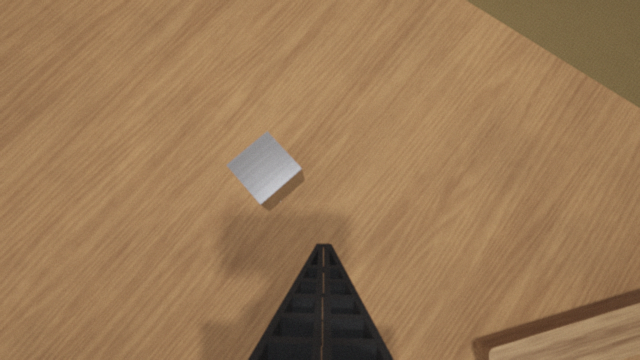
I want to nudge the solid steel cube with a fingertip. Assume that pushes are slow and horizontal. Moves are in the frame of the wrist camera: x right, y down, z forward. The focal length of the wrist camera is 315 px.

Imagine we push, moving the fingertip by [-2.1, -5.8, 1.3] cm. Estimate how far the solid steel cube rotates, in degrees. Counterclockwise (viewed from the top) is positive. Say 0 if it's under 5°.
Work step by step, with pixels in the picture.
The push goes from [323, 257] to [287, 151].
In the picture, it goes mostly up.
The center of mass is at [268, 173]. Projected to the push's height, it's at [265, 169].
The push's line passes right of the center of mass.
Pushing up, right of the center of mass, turns it counterclockwise.
Answer: 42

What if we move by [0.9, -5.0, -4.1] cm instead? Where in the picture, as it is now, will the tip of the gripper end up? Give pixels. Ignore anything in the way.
[347, 158]

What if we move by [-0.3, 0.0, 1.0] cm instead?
[319, 253]
